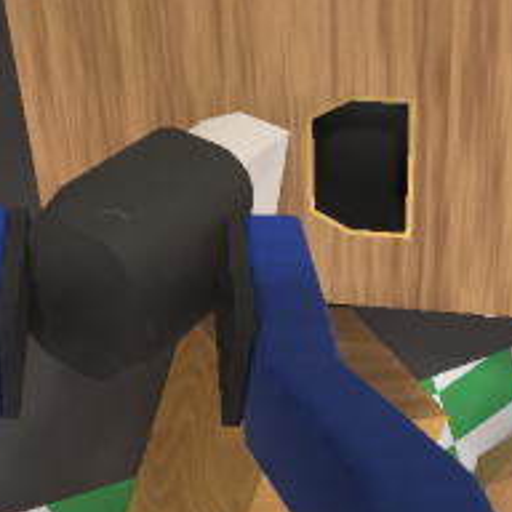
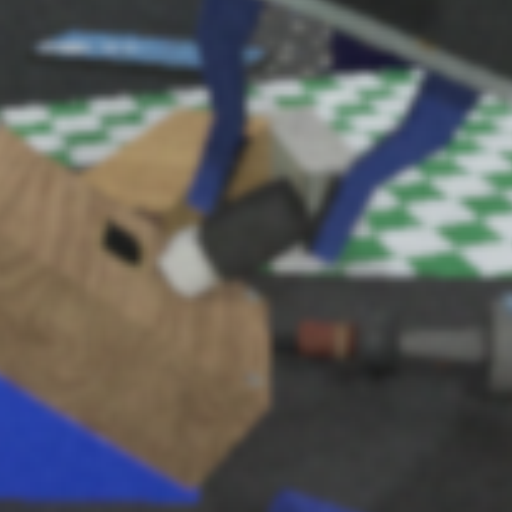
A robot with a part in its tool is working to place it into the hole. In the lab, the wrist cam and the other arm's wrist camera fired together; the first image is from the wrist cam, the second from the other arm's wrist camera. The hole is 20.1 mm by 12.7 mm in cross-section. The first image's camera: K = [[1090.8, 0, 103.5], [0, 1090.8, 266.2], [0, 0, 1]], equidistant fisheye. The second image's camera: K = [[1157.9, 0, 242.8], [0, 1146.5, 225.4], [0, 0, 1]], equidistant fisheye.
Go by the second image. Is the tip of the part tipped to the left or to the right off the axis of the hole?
left
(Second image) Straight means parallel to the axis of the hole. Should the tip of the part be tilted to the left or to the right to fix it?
The tip should be tilted to the right.
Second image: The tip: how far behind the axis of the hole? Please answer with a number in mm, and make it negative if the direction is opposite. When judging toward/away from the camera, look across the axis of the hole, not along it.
4.4
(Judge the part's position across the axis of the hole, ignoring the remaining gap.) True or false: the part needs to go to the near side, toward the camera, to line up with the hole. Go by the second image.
True
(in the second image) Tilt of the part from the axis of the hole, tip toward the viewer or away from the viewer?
away
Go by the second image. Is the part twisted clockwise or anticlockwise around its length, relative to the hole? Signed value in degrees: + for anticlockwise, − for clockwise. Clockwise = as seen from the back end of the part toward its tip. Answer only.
-9
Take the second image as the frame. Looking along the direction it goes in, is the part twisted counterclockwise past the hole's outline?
No.
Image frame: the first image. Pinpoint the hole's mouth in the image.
[360, 167]
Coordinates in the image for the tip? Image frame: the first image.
[239, 179]
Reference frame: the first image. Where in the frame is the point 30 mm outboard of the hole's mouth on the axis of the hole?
[335, 308]
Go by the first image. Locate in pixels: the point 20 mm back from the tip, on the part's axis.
[154, 242]
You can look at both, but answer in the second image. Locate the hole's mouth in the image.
[122, 244]
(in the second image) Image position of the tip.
[179, 268]
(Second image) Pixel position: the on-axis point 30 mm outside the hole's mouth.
[191, 156]
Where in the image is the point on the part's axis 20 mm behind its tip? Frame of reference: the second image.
[244, 234]
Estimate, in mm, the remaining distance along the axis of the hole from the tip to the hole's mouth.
2.7 mm
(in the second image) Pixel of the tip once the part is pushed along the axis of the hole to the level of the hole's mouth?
[173, 276]
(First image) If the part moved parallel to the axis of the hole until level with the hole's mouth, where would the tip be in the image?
[243, 169]
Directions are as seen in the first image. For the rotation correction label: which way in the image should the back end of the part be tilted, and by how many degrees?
Right, 21°
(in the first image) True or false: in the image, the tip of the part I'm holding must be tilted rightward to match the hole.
False
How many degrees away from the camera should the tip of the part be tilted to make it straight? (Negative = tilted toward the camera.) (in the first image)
-2°
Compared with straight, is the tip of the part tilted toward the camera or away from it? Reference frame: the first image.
The tip is tilted 2° away from the camera.
